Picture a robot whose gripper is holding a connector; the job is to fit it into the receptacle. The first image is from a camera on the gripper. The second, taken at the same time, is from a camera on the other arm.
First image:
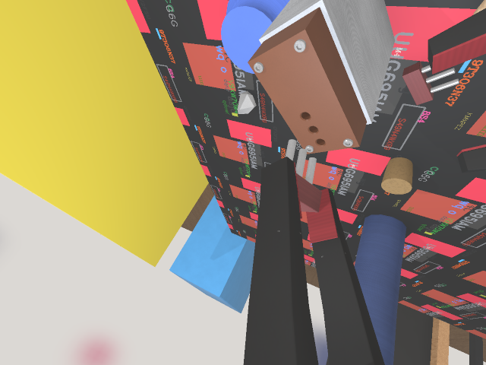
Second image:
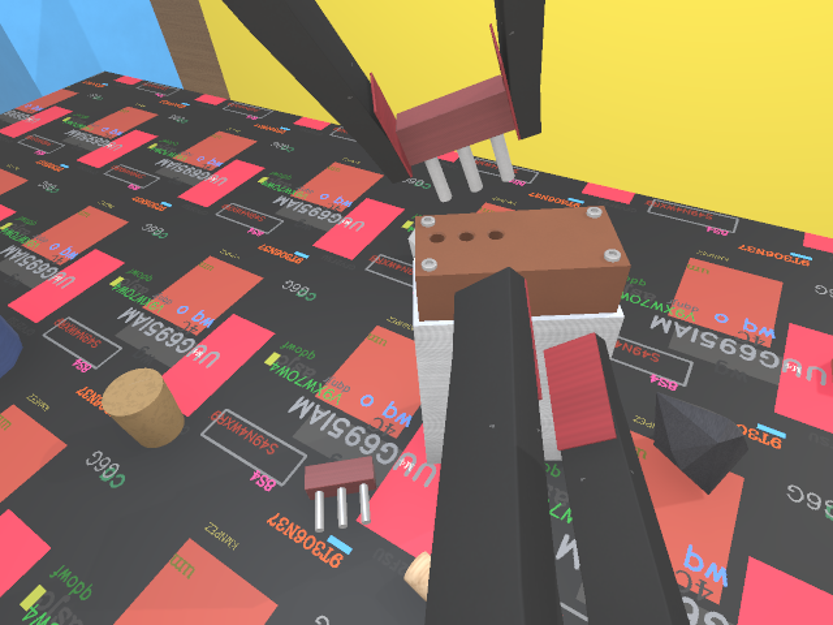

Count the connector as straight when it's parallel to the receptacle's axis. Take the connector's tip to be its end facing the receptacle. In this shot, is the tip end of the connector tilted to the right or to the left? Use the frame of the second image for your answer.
It's tilted to the right.
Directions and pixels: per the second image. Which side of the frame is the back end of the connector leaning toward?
Left
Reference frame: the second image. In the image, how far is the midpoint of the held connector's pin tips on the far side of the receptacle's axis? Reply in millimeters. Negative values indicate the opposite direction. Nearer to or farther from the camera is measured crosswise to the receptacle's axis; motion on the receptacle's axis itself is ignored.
-2.2
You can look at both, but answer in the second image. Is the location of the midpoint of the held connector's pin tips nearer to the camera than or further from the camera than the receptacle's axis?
Nearer
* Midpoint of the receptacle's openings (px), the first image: (313, 130)
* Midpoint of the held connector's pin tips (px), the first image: (303, 150)
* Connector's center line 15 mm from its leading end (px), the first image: (298, 172)
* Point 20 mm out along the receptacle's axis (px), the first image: (303, 151)
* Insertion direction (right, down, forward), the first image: [0.43, -0.78, 0.46]
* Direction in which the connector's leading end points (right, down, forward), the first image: [0.24, -0.93, 0.28]
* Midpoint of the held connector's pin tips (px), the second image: (476, 188)
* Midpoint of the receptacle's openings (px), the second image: (466, 235)
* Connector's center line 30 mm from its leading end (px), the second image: (451, 113)
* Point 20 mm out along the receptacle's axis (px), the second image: (466, 192)
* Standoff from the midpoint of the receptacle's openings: 23.3 mm
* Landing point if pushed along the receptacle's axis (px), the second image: (475, 238)
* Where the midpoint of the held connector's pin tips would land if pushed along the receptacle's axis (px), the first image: (314, 125)
